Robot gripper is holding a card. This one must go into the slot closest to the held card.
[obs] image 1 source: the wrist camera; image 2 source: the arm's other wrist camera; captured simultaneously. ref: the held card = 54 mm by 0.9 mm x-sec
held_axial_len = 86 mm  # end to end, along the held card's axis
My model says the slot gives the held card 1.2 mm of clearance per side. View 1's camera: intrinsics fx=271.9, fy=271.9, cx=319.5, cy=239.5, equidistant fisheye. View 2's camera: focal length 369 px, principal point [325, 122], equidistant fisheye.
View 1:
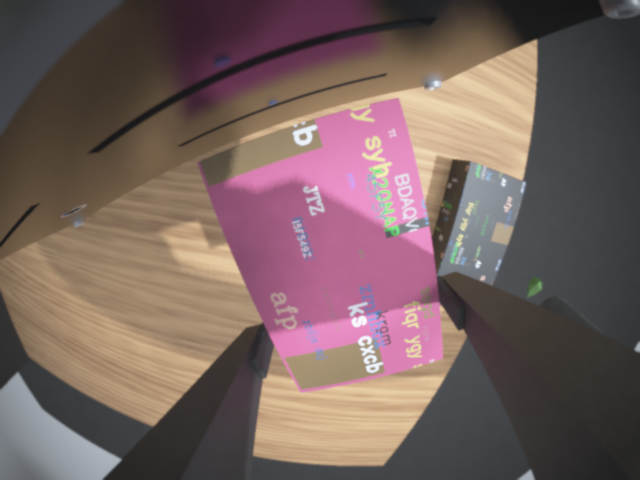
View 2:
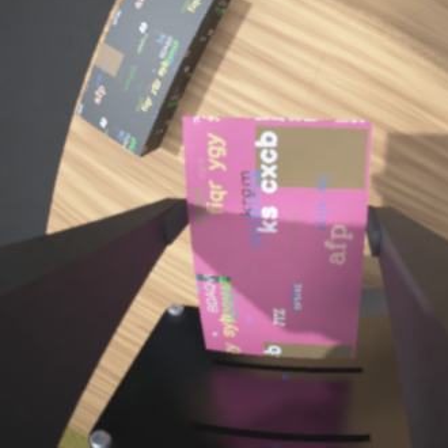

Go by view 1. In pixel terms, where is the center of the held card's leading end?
[293, 125]

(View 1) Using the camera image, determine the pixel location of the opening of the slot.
[275, 105]

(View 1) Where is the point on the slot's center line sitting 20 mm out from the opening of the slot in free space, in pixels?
[300, 181]

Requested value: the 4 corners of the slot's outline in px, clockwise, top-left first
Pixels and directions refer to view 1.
[175, 146], [388, 72], [385, 76], [181, 146]

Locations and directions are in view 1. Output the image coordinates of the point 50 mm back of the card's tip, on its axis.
[347, 300]

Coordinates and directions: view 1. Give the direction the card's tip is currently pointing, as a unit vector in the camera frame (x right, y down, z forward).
[-0.29, -0.91, -0.31]

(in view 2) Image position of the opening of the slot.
[286, 368]

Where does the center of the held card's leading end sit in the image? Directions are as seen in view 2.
[279, 355]

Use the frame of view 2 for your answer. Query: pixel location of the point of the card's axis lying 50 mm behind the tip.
[274, 237]

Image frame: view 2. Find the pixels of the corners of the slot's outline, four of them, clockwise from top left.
[213, 358], [362, 367], [363, 373], [211, 364]

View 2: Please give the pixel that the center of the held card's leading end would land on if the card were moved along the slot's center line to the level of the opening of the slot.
[279, 367]

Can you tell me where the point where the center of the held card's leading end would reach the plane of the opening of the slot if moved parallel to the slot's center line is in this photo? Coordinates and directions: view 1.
[285, 102]

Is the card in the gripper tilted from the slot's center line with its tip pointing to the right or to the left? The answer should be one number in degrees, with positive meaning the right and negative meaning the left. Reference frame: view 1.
0
